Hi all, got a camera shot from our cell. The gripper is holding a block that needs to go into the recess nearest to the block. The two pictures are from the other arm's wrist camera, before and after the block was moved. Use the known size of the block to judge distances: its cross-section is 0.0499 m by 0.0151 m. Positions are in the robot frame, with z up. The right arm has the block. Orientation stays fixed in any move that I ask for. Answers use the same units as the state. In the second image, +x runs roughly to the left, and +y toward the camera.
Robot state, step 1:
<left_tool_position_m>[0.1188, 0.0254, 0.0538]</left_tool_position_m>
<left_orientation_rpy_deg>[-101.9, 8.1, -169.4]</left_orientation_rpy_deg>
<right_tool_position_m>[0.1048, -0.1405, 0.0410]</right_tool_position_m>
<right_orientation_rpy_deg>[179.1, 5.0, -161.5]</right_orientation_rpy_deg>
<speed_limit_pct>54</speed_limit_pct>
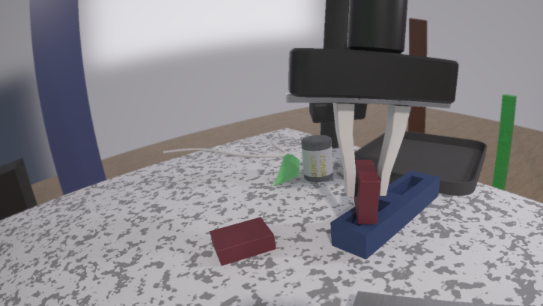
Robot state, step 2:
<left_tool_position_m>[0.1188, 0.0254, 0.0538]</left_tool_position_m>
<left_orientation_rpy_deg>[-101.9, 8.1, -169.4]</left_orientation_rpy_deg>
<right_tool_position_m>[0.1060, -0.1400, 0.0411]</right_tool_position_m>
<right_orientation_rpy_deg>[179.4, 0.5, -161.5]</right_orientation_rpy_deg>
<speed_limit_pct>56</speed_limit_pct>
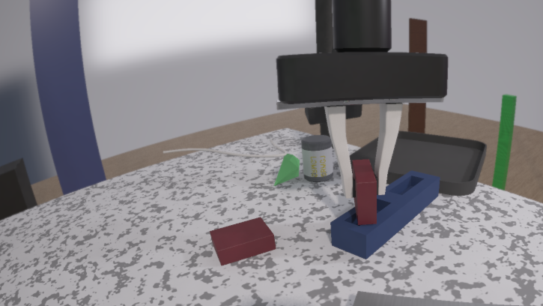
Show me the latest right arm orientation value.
[179.4, 0.5, -161.5]

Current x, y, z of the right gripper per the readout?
[0.1060, -0.1400, 0.0411]

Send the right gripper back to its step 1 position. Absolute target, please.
[0.1048, -0.1405, 0.0410]

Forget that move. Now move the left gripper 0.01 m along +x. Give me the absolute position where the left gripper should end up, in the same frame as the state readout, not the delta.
[0.1288, 0.0254, 0.0538]
